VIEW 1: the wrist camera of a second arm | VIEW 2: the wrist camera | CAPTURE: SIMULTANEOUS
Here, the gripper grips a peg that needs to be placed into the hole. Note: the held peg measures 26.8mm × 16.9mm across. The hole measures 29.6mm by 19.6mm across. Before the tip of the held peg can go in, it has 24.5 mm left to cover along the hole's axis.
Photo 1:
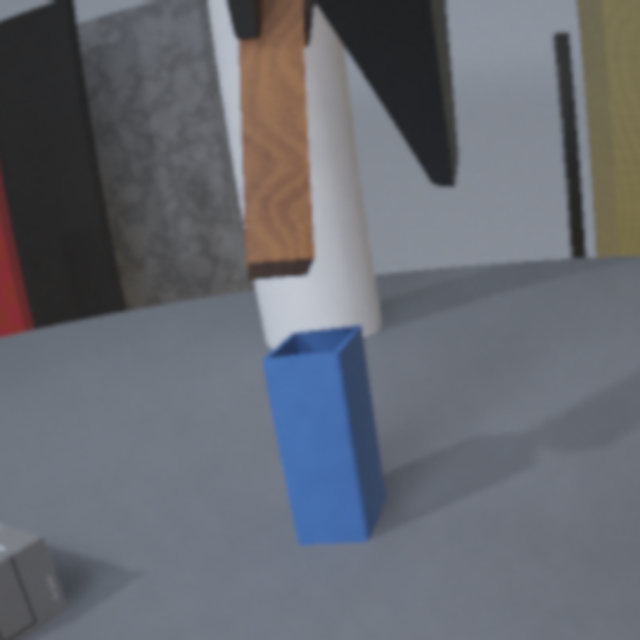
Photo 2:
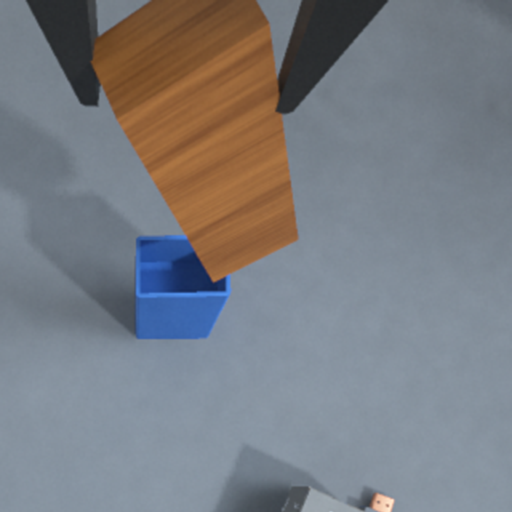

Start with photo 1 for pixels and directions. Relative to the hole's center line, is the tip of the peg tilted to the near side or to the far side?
near side
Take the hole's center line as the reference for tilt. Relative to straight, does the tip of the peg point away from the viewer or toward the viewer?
toward
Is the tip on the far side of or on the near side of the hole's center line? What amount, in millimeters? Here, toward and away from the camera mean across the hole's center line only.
near side, 15 mm
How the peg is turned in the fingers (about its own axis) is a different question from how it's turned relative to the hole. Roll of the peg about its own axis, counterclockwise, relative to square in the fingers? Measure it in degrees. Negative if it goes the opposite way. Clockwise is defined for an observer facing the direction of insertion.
27
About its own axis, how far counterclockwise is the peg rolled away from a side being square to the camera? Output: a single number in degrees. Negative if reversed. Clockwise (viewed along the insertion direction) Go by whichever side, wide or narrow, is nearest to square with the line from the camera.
3
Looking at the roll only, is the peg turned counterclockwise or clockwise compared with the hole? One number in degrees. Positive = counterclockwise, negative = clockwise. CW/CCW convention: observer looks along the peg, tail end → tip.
21
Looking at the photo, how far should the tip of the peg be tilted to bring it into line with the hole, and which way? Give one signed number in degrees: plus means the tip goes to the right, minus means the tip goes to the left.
5°
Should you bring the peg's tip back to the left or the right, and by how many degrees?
The right, 5°
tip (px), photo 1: (279, 269)
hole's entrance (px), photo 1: (313, 341)
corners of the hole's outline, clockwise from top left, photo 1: (266, 358), (295, 332), (356, 326), (334, 351)
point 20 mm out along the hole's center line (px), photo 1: (303, 274)
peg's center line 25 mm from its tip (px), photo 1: (274, 180)
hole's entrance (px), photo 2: (182, 265)
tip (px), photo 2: (243, 238)
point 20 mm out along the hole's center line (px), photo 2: (187, 241)
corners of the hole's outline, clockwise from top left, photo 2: (139, 240), (224, 238), (226, 291), (140, 293)
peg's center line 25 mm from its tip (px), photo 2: (230, 200)
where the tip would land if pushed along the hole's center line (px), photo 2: (230, 268)
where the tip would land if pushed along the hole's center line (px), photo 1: (294, 356)
